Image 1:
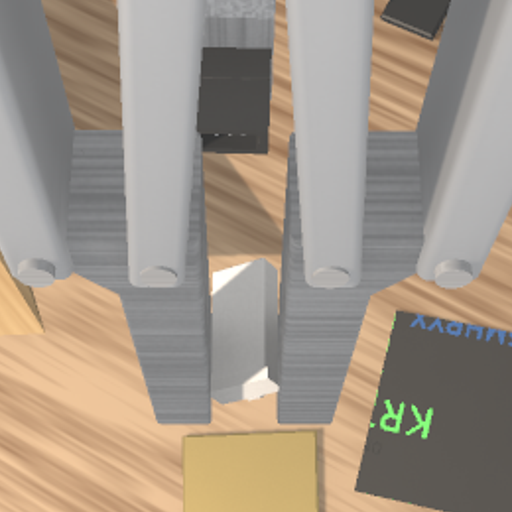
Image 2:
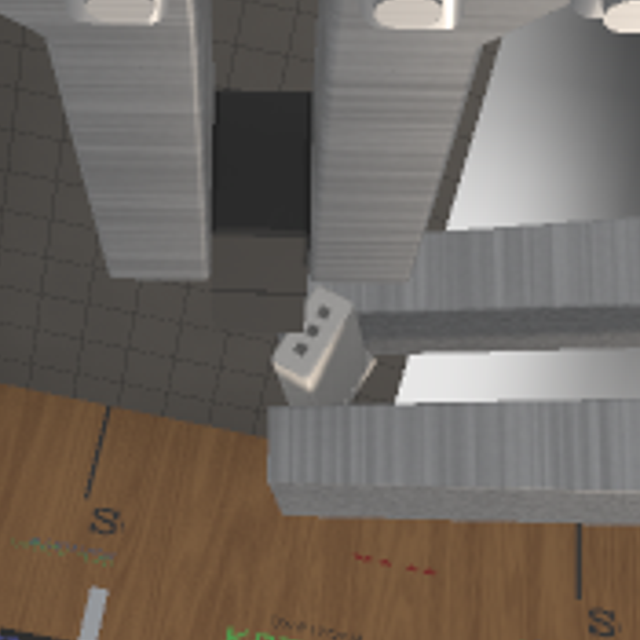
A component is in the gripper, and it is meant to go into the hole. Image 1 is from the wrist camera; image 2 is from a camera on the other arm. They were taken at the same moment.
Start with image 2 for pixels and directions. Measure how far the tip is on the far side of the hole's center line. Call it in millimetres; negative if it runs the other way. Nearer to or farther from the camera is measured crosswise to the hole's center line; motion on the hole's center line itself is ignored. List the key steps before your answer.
Image 2: tip at [312, 330], hole at [259, 264]
Image 1: tip at [244, 270], hole at [229, 141]
Let g be the gap along the axis, d the offset away from image 2's camera, and s the offset to the right in image 2
s ≈ 5.9 mm
In image 2 it looks 7.3 mm out along the axis: 0.39 g - 0.92 d + 0.03 s = 7.3
In image 1 it looks 21.5 mm out along the axis: 0.88 g - 0.03 d - 0.48 s = 21.5
Solving: g = 27.8 mm, d = 4.0 mm
Answer: 4.0
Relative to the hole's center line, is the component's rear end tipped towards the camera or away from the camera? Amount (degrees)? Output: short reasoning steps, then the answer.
Tip at [312, 330]
20 mm back along its center line: [329, 384]
If it were straight, that would be at [307, 389]
The difference has a component of 5.2 px away from the camera
At about 7.76 px/mm, that's 5.2 / 7.76 = 0.7 mm
Its rear end leans asin(0.7 / 20) = 2° that way, so its tip points towards the camera
Answer: away, 2 degrees
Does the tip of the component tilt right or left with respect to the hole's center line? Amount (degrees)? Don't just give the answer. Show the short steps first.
Tip at [312, 330]
20 mm back along its center line: [329, 384]
If it were straight, that would be at [307, 389]
The difference has a component of 22.0 px right
At about 8.23 px/mm, that's 22.0 / 8.23 = 2.7 mm
Its rear end leans asin(2.7 / 20) = 8° that way, so its tip points left
Answer: left, 8 degrees
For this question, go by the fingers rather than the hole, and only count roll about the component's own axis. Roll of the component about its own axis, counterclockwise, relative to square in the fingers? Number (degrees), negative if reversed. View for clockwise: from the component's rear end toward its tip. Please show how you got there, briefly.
Across its tip, its midline runs from [288, 369] to [336, 292]
Square in the fingers, that would run from [312, 375] to [312, 287]
So it's rolled about 31° counterclockwise
Answer: 31
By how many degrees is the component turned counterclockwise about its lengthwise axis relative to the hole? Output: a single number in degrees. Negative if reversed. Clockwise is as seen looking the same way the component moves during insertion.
31
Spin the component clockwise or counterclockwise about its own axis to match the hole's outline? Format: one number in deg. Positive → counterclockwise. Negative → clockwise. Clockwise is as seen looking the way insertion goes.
-31
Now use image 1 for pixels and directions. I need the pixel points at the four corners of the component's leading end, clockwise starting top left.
[211, 272], [264, 256], [278, 269], [226, 284]
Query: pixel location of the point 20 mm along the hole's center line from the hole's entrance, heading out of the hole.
[225, 242]
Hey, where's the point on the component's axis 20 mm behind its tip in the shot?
[244, 375]
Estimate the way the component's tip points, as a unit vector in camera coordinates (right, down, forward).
[0.01, -0.92, 0.39]
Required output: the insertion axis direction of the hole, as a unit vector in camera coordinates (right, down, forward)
[0.03, -0.97, 0.26]
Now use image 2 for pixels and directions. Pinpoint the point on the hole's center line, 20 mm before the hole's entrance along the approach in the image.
[258, 335]
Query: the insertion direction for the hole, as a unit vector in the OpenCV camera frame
[0.00, -0.36, -0.93]
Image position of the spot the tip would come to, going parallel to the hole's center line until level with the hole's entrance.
[320, 231]
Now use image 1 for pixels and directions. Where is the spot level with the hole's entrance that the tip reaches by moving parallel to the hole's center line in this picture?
[249, 125]
